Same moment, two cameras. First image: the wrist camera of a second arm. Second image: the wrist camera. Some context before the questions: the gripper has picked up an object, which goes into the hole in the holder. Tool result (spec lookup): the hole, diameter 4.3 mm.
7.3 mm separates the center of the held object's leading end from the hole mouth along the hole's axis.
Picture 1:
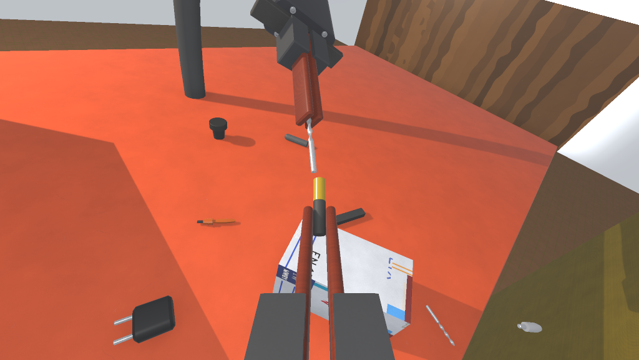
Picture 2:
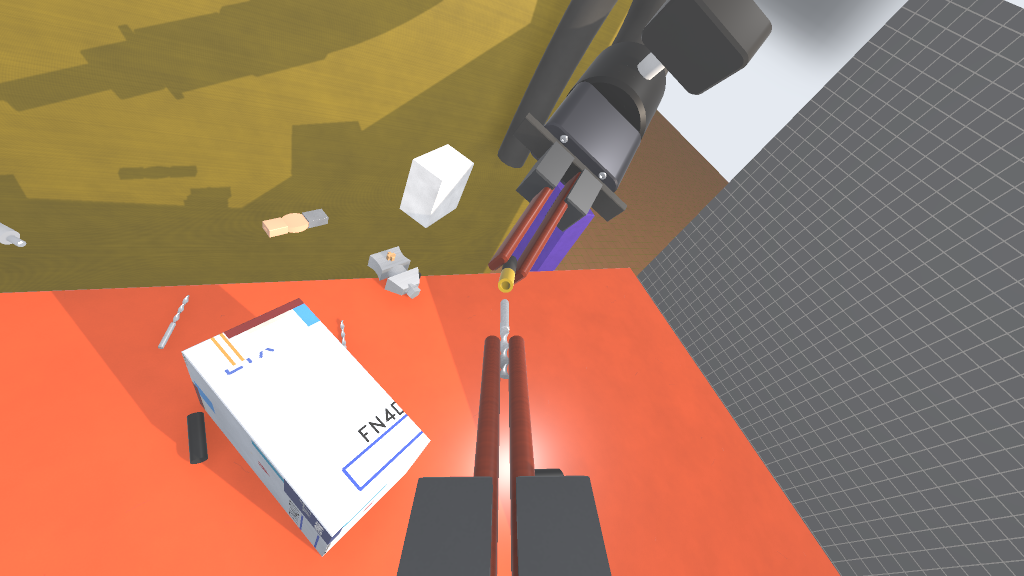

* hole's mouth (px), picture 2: (505, 285)
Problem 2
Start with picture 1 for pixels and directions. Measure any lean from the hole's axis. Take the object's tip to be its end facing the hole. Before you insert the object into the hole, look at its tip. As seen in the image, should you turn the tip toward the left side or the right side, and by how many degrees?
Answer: The left side, 5.5 degrees
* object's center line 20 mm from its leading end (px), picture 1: (311, 146)
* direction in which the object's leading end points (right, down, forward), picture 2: [-0.02, -0.44, 0.90]
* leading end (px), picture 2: (504, 302)
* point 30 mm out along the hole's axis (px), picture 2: (499, 315)
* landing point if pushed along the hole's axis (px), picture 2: (506, 295)
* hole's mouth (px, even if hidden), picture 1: (319, 179)
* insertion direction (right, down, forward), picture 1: [0.00, 0.90, -0.44]
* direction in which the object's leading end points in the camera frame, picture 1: [0.10, 0.90, -0.42]
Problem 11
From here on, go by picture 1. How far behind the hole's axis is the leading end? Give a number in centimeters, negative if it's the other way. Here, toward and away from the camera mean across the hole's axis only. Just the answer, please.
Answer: +0.39
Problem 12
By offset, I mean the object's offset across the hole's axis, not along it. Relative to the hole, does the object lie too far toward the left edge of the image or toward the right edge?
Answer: It lies too far toward the left edge.
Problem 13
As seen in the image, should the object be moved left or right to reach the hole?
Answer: Right
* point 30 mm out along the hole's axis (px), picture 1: (319, 139)
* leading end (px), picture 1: (314, 172)
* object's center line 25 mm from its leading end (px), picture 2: (504, 332)
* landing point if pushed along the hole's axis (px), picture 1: (313, 182)
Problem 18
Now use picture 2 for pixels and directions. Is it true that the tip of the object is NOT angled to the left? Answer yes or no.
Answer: no
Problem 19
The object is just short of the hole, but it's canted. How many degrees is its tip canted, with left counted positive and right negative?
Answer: +5.3°
